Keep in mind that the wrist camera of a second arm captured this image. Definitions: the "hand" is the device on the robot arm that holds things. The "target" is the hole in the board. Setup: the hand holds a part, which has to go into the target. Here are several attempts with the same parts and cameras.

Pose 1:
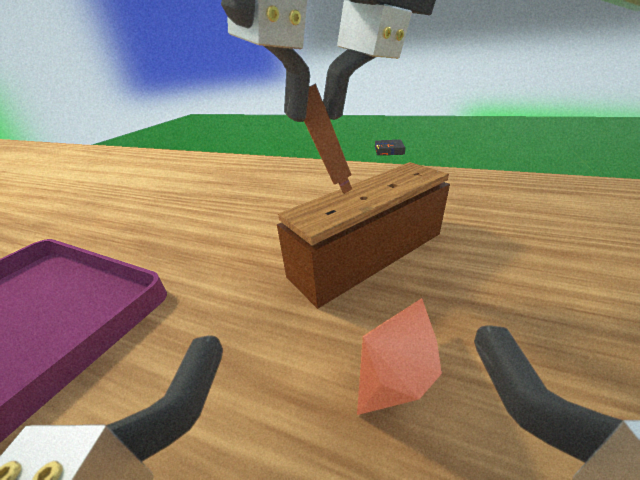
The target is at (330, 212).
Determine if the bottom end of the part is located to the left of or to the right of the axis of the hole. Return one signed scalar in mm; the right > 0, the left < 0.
9.3
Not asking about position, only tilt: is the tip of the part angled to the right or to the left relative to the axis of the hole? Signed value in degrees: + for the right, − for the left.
21
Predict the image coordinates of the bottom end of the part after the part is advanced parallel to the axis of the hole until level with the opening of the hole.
(347, 205)
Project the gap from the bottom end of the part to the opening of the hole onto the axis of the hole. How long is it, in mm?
8.4 mm

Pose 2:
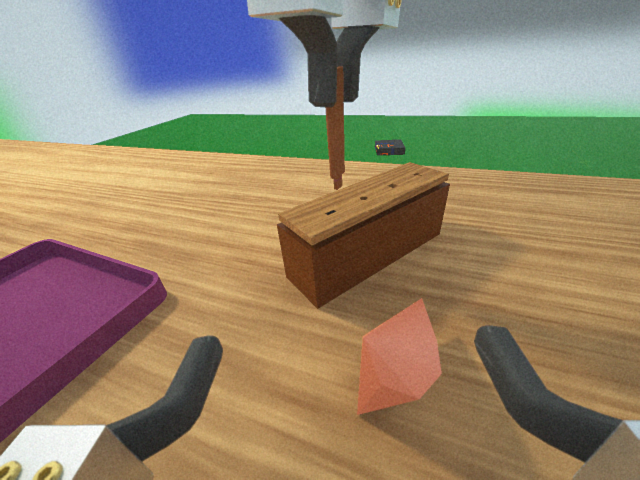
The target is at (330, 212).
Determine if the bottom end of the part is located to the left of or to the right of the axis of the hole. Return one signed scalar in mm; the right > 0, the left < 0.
4.4
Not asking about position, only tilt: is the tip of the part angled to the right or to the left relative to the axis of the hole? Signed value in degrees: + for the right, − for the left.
1
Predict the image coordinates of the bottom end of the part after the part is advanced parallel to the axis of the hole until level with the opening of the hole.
(339, 209)
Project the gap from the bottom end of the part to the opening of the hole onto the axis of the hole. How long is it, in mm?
12.4 mm

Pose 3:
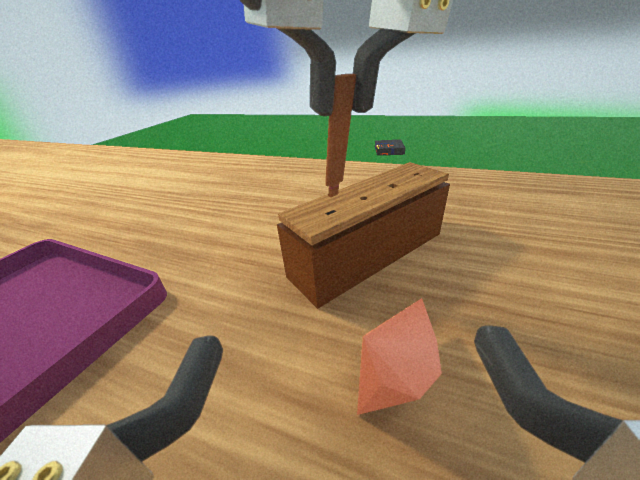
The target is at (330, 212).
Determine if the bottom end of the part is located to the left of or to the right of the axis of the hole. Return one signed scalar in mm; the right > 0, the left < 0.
1.7
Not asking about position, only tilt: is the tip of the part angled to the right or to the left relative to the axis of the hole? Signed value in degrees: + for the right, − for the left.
-7
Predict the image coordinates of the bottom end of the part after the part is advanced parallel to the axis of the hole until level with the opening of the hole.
(334, 214)
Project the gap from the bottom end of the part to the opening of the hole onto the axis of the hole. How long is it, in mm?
11.0 mm

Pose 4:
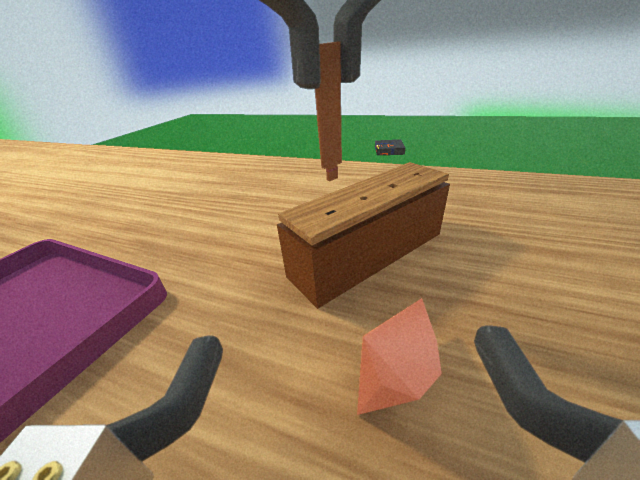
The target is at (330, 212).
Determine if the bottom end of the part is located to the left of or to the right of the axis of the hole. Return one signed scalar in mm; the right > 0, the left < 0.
1.7
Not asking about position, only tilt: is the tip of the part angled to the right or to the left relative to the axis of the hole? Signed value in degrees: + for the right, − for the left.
0
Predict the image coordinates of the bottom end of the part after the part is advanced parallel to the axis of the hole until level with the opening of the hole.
(334, 218)
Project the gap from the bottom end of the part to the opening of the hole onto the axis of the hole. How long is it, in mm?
21.0 mm

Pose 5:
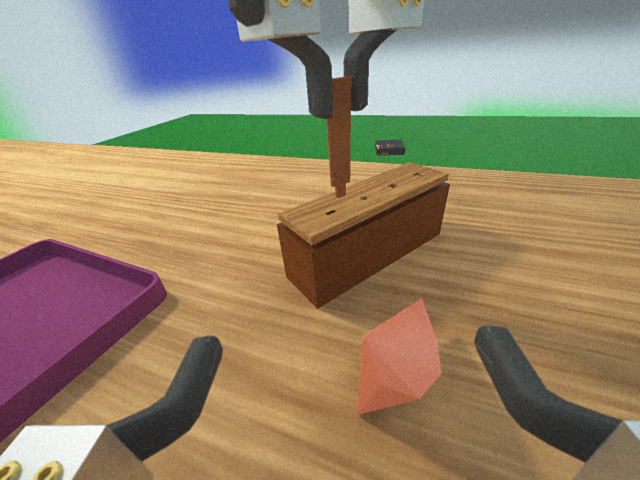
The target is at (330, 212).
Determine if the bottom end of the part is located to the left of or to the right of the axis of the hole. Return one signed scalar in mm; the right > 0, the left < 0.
5.5
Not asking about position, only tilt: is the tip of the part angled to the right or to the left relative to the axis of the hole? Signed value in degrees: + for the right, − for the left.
0
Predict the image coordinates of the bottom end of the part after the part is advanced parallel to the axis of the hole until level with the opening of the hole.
(341, 212)
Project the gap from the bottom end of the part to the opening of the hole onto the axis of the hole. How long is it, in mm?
9.2 mm

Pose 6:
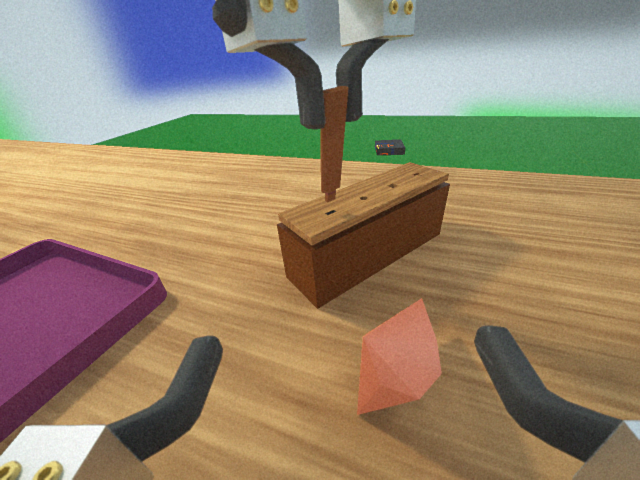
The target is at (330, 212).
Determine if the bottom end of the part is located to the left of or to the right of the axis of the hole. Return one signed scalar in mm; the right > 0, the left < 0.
0.1
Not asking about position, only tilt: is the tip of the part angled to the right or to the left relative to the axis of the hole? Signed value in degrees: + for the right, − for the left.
-4
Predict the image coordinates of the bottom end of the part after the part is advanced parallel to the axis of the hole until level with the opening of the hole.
(330, 212)
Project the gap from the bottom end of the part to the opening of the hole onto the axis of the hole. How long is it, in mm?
7.3 mm

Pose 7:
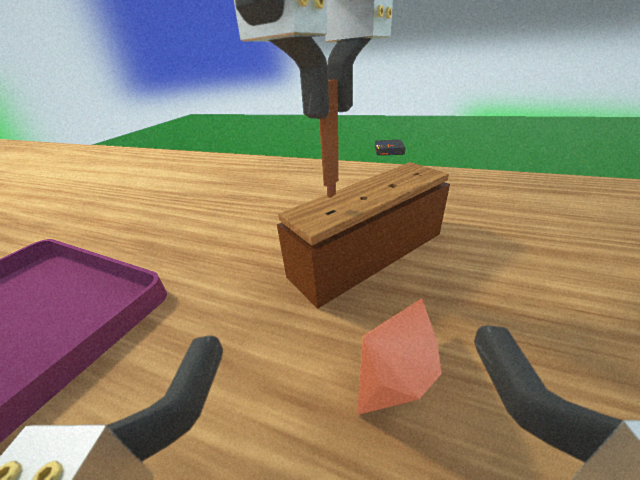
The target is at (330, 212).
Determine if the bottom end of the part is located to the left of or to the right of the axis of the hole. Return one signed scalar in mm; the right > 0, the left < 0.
1.0
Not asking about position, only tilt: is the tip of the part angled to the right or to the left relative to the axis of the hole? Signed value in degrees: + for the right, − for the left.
0
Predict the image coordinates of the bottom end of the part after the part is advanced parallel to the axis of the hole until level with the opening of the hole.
(332, 209)
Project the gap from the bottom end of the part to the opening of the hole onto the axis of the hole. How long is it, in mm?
8.0 mm

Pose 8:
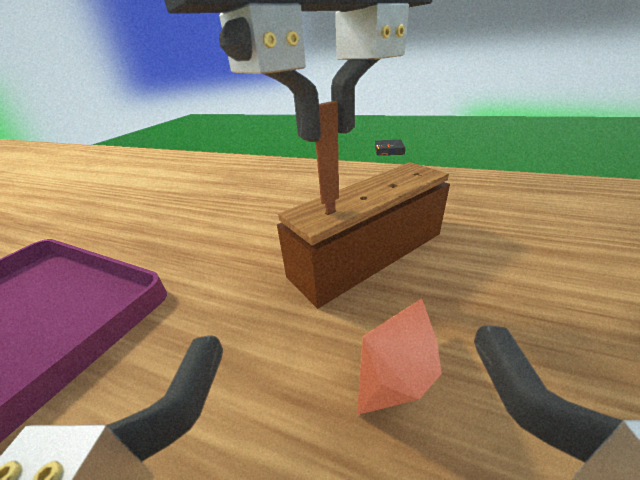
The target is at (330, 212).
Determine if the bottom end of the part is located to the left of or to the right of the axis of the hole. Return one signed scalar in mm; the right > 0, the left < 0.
0.0
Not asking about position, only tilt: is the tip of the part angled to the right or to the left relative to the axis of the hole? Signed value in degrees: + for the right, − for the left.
0
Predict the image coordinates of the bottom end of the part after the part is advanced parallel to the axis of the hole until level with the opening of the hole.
(330, 212)
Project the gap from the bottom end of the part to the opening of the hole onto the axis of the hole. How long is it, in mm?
0.2 mm
